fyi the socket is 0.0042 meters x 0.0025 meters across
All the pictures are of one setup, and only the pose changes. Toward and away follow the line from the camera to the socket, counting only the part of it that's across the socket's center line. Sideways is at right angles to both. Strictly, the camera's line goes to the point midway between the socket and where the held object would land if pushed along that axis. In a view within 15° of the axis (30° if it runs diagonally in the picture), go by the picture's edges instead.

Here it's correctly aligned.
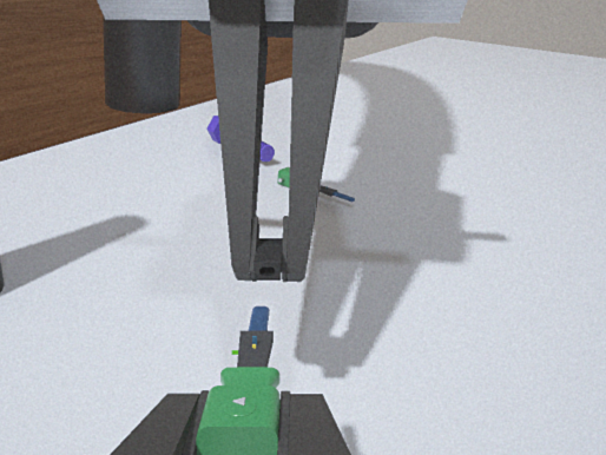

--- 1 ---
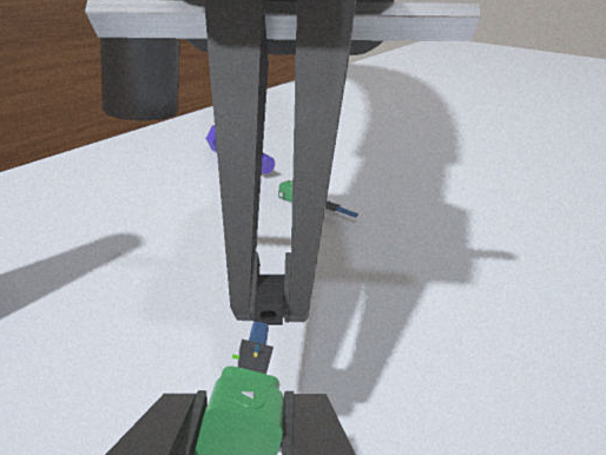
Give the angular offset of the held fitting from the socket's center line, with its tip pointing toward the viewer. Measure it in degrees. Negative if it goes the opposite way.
-6
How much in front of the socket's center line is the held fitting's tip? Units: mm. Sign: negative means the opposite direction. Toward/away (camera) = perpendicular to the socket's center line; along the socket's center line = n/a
3.3

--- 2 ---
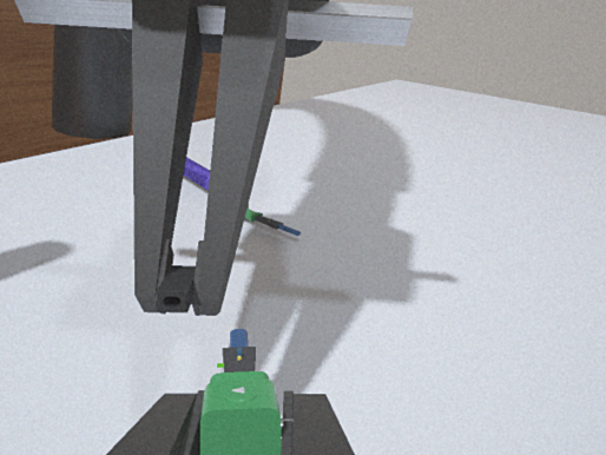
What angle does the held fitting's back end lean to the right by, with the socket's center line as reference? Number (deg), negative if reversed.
2
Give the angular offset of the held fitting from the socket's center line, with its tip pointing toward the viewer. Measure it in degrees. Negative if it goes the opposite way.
-5
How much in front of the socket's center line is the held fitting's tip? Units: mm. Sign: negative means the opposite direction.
-0.4

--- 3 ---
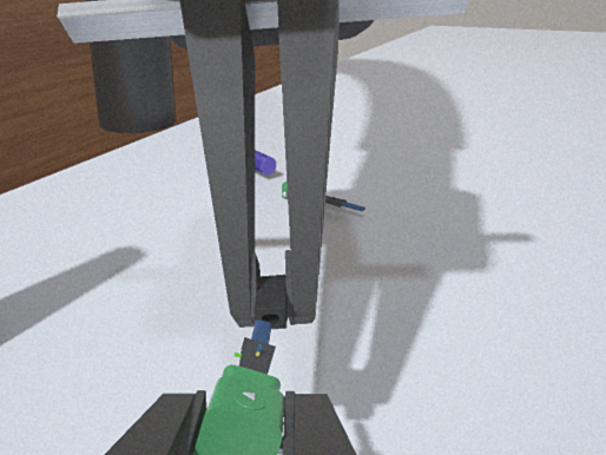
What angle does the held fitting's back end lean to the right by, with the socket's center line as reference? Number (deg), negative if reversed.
-1
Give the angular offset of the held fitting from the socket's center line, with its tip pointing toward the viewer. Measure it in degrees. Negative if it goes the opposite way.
-5
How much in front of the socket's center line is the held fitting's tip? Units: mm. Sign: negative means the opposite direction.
0.0

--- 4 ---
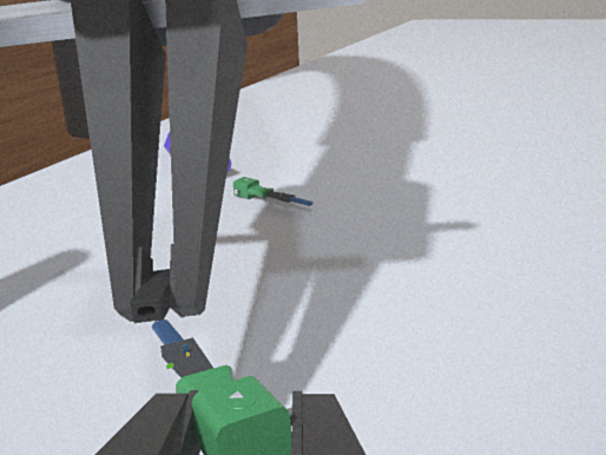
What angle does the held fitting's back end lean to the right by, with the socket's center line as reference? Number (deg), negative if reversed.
22
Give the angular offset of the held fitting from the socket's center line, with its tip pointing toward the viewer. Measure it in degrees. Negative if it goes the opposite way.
-17
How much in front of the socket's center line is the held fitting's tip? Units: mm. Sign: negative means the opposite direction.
3.8

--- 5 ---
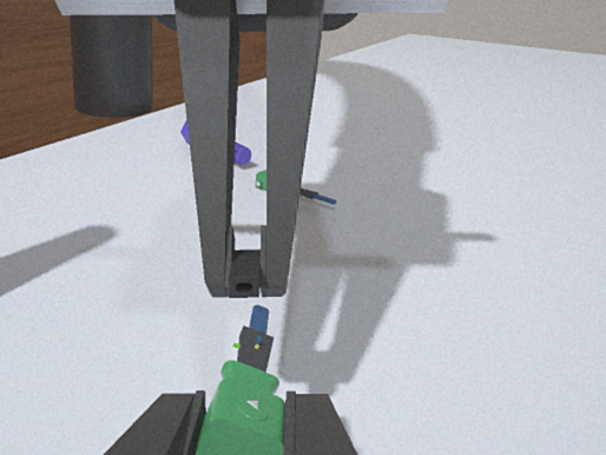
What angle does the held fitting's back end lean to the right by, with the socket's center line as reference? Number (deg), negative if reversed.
-2
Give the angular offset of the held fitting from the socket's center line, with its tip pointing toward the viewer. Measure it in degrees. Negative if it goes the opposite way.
0
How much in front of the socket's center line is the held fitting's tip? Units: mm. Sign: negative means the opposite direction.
-0.9

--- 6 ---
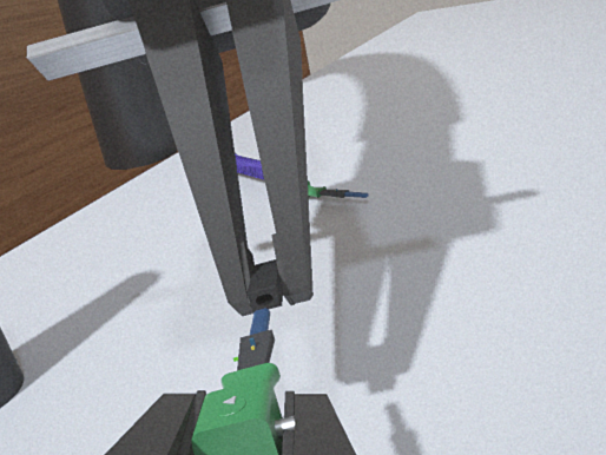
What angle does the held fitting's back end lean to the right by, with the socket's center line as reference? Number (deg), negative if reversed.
0
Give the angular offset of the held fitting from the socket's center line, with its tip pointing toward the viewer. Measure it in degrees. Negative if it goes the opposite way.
0
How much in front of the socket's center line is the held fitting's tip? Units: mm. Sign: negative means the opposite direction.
0.0

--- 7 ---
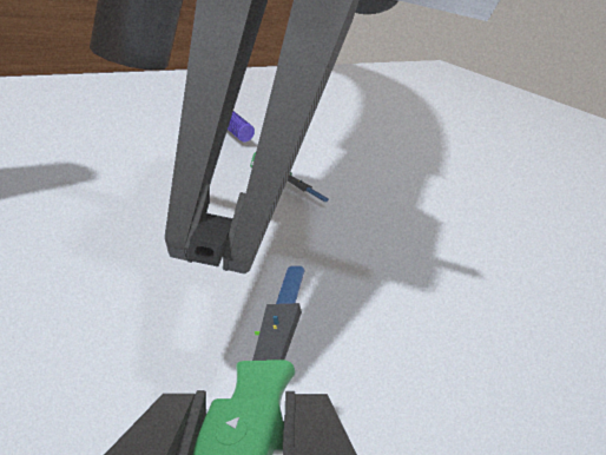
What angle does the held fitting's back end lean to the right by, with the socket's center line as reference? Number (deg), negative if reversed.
-5
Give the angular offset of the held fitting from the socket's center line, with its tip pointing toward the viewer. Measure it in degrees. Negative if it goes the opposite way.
18
